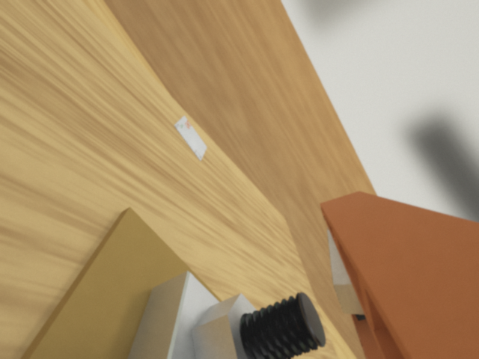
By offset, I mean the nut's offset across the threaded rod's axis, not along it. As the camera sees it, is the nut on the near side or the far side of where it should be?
the far side
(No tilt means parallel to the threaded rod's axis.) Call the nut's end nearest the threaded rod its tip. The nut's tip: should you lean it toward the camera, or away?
toward
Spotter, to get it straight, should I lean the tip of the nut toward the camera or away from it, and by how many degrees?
Toward the camera, 2°
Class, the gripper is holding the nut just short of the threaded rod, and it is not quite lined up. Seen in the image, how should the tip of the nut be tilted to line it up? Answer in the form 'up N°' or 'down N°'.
down 20°
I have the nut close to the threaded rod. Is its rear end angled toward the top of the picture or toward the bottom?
Bottom
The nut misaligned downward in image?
No
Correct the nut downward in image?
Yes
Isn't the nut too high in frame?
Yes
